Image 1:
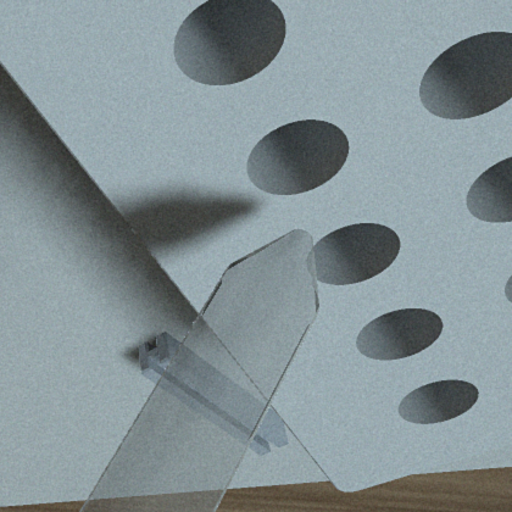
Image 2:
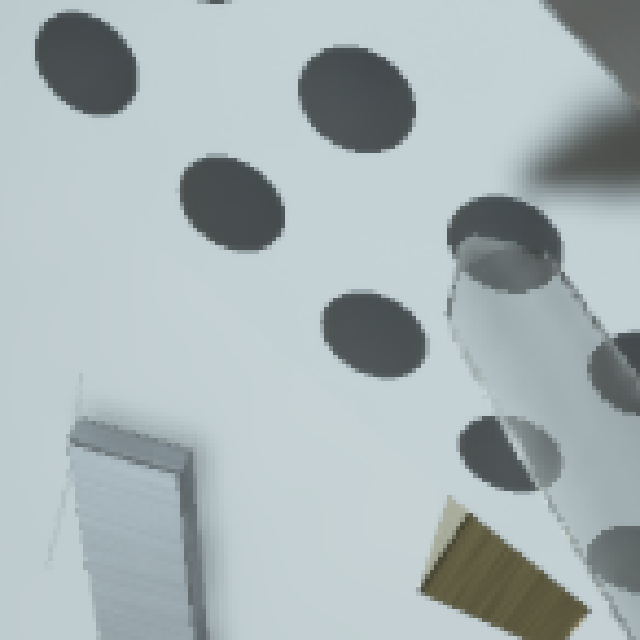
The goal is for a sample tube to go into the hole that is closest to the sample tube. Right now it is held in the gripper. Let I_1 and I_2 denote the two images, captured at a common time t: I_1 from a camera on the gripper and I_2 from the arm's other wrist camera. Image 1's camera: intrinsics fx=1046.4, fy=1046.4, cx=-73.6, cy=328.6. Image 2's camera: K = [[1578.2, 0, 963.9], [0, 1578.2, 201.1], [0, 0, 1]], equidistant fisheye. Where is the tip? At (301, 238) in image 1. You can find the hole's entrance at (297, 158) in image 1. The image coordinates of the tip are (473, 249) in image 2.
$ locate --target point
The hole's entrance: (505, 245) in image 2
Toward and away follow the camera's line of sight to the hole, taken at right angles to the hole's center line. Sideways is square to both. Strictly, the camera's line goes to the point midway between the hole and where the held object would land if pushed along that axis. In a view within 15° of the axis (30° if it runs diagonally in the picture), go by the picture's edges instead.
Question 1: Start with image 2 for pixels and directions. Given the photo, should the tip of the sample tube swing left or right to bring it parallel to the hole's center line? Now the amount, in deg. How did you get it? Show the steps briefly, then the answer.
Tip at (473, 249)
30 mm back along its center line: (591, 435)
If it were straight, that would be at (382, 486)
The difference has a component of 178.3 px right
At about 13.08 px/mm, that's 178.3 / 13.08 = 13.6 mm
Its tail end leans asin(13.6 / 30) = 27° that way, so its tip points left
So: 27° right
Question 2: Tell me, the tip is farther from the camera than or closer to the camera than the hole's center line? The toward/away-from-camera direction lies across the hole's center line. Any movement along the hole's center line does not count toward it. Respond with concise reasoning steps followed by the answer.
Image 2: tip at (473, 249), hole at (505, 245)
Image 1: tip at (301, 238), hole at (297, 158)
Let g be the gap along the axis, d the offset away from image 2's camera, and s the offset to the right in image 2
s ≈ -2.6 mm
In image 2 it looks 1.4 mm out along the axis: 0.64 g + 0.76 d + 0.01 s = 1.4
In image 1 it looks 9.0 mm out along the axis: 0.7 g - 0.41 d - 0.59 s = 9.0
Solving: g = 7.9 mm, d = -4.8 mm
So: closer
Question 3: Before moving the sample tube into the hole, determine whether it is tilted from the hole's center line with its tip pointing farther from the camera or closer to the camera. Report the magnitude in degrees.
19° farther
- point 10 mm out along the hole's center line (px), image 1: (317, 217)
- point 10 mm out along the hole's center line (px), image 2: (480, 311)
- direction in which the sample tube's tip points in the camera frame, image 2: [-0.54, -0.45, 0.72]
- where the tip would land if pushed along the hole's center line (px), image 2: (493, 198)
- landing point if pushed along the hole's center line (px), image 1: (286, 192)
